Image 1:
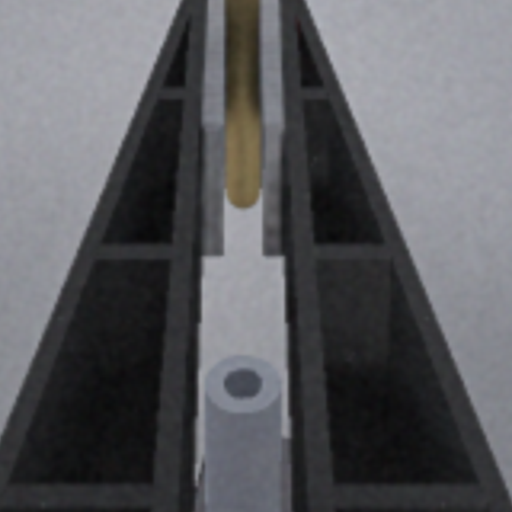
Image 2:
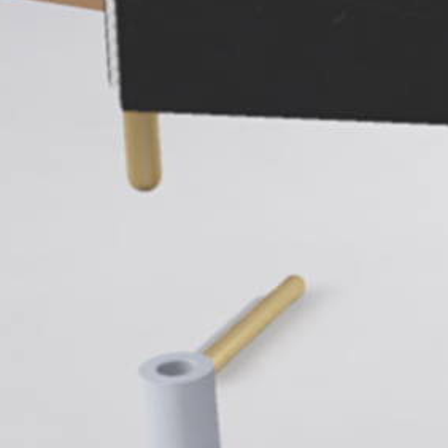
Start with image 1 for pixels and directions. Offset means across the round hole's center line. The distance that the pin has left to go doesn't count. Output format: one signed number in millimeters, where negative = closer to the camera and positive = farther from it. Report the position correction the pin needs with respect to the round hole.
-1.9
